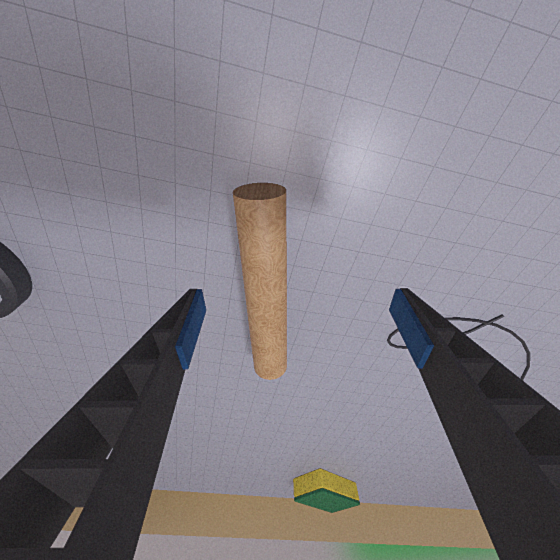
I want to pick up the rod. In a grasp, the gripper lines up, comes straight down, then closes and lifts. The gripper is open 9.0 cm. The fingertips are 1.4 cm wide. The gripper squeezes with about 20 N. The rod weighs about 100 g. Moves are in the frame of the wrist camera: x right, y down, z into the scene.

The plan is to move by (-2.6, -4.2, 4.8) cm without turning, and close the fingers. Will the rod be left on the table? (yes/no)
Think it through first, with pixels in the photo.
Open fingertips: (186, 229) and (322, 229)
Their height above the table: 2.8 cm
Way in: clear.
The fingers overlap it by 0.6 cm from their tips.
They meet a corner or a slope.
That's too steep for friction to hold.
Answer: yes

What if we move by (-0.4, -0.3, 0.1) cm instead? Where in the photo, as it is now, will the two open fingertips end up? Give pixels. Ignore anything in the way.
(198, 293) and (383, 293)

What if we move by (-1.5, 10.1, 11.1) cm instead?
(222, 404) and (323, 403)
